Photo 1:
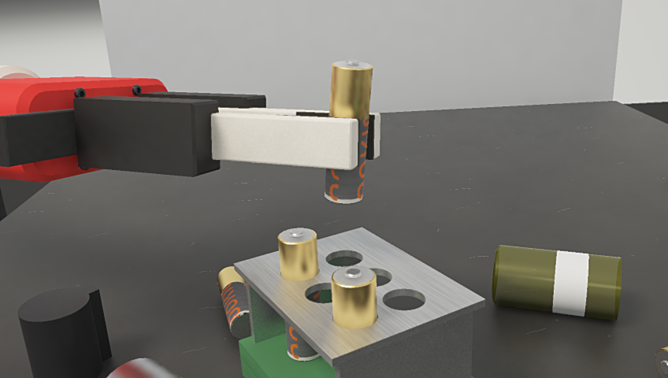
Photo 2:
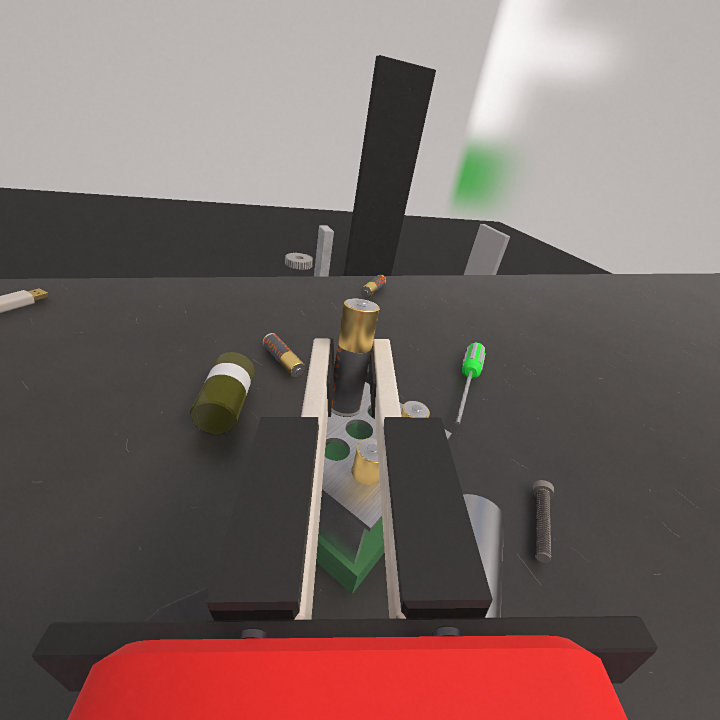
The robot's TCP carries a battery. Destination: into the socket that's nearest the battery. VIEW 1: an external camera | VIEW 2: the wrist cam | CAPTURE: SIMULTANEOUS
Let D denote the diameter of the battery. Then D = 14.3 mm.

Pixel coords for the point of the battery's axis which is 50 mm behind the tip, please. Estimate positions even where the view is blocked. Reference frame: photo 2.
(361, 304)
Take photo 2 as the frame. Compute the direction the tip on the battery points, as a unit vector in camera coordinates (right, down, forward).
[-0.16, 0.88, 0.44]
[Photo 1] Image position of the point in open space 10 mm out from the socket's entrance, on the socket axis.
(343, 234)
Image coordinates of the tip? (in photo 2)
(344, 408)
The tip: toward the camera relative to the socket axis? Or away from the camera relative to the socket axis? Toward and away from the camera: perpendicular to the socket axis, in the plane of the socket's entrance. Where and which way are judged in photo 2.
Away
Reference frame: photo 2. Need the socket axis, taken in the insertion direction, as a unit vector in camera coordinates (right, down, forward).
[-0.16, 0.82, 0.54]
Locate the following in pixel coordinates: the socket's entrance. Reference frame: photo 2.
(335, 448)
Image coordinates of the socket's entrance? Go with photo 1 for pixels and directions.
(344, 258)
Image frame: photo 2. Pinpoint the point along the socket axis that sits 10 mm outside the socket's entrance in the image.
(338, 434)
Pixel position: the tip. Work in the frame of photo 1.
(343, 197)
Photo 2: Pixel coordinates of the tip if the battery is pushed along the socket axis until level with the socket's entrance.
(336, 447)
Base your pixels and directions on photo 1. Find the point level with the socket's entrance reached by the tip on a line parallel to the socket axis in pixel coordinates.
(346, 259)
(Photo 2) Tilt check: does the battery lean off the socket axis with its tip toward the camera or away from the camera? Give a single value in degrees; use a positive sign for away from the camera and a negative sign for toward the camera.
-7
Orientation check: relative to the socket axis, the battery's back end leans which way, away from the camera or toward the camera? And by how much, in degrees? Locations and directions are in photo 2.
Away, 7 degrees
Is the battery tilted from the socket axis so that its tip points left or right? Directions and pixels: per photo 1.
Left
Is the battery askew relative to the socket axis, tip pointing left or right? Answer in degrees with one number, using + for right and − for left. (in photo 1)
-6
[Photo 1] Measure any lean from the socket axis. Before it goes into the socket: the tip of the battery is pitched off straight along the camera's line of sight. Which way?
Away from the lens
